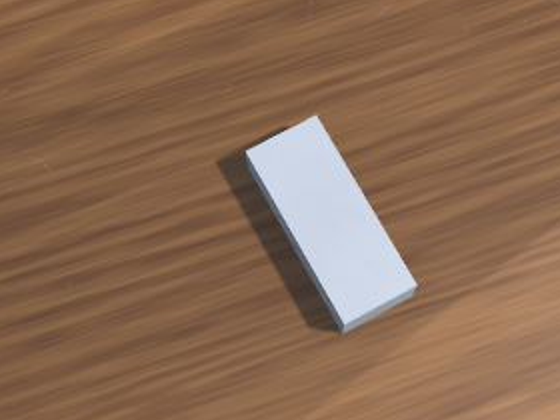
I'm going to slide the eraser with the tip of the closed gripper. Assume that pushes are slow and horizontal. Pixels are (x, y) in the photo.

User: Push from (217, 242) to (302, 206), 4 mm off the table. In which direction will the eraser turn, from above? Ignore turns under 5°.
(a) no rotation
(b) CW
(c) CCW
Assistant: b
